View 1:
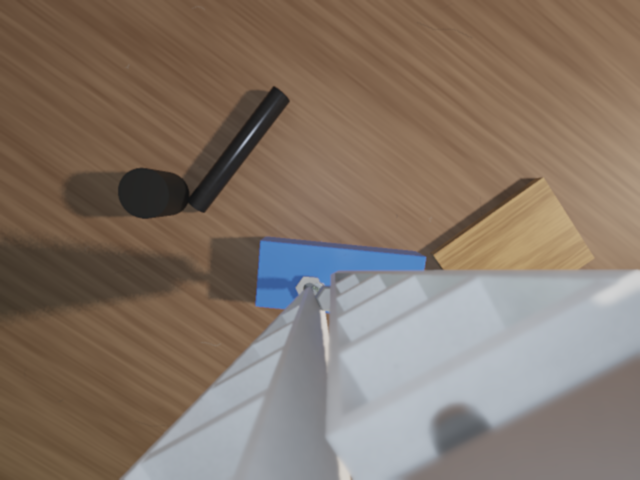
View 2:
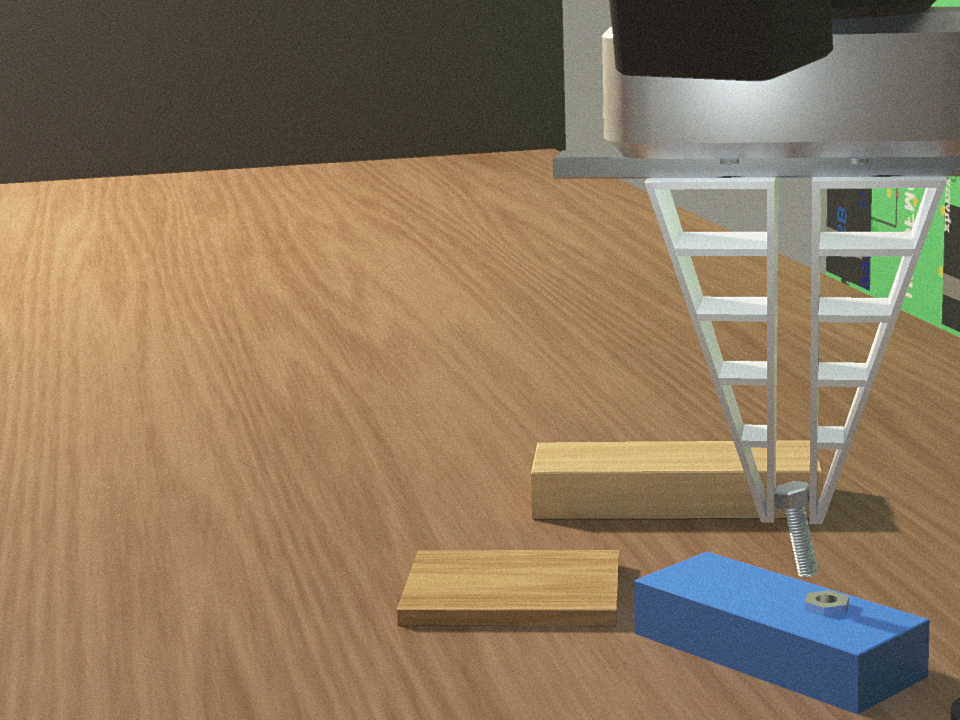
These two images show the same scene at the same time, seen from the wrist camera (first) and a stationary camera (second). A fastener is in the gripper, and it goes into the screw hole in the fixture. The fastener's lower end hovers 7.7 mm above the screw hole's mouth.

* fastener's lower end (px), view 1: [318, 288]
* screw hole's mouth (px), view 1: [309, 289]
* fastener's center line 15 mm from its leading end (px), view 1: [324, 293]
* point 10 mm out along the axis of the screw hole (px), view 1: [308, 295]
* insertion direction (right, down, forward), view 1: [-0.01, -0.14, 0.99]
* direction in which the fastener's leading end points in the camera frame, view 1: [-0.17, -0.02, 0.99]
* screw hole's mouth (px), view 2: [826, 598]
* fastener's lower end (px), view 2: [808, 573]
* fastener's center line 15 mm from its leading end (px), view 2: [798, 525]
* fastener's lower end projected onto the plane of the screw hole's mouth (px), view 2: [808, 598]
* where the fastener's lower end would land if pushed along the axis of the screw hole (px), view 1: [318, 283]

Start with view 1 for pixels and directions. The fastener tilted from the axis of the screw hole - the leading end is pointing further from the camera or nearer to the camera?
further

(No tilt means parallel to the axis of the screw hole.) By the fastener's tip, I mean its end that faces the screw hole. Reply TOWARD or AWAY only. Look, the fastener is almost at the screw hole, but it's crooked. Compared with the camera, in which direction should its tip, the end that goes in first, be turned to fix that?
TOWARD

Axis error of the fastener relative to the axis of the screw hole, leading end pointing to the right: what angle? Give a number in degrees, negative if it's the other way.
-9

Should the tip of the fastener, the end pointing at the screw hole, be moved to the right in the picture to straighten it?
Yes

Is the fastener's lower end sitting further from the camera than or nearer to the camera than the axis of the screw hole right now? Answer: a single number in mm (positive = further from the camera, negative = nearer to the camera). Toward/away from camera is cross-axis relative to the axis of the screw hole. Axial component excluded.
-3

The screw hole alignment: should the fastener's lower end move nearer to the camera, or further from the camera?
further

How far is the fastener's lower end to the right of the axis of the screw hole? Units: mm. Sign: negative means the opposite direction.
4

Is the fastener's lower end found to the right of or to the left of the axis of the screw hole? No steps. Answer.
right
